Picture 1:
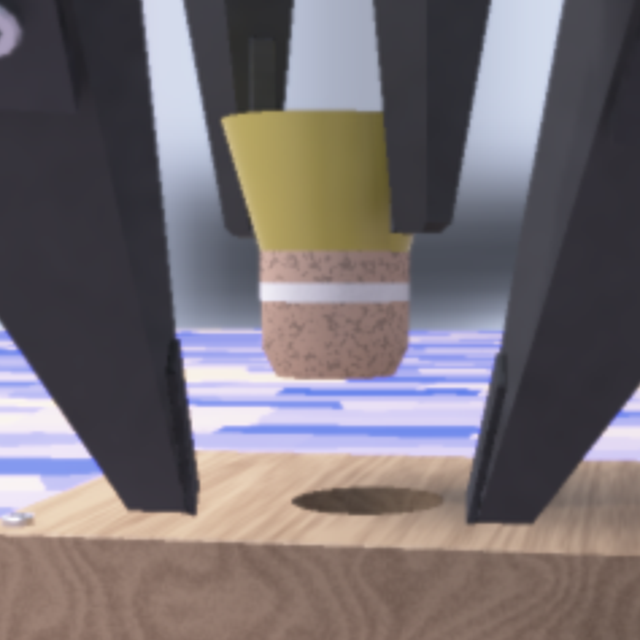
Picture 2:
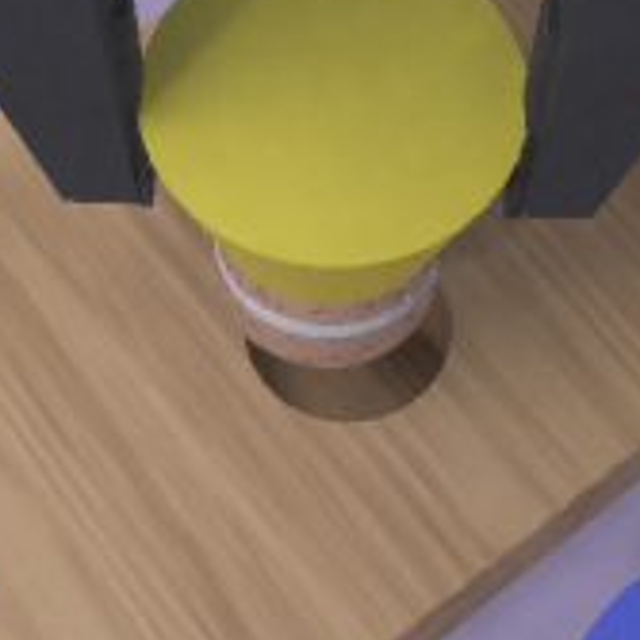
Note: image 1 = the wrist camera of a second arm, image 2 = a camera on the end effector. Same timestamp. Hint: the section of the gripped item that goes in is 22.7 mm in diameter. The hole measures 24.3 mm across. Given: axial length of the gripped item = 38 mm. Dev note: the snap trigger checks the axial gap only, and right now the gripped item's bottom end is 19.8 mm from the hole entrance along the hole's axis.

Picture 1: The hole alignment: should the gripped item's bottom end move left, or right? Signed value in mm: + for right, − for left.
5.0
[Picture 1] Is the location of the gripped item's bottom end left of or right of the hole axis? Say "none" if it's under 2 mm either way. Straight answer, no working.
Left
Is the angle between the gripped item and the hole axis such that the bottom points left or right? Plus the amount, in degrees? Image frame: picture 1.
0°
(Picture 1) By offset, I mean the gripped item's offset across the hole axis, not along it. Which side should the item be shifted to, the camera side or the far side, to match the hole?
The far side, 0.7 mm.
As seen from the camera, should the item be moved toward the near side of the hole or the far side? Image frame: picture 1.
far
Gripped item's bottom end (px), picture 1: [335, 374]
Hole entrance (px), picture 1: [368, 500]
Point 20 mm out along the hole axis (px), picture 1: [368, 373]
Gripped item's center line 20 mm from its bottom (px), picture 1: [335, 244]
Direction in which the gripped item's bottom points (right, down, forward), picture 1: [0.00, 0.99, 0.11]
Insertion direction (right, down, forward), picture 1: [0.00, 0.99, 0.11]
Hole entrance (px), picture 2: [348, 323]
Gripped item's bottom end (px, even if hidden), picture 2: [327, 282]
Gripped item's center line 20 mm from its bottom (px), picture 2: [331, 191]
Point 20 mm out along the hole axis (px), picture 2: [354, 245]
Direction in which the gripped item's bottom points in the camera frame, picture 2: [-0.09, 0.54, 0.84]
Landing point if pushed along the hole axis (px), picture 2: [324, 357]
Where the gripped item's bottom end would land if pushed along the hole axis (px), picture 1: [336, 501]
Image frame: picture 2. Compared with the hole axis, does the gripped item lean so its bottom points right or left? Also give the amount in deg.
0°
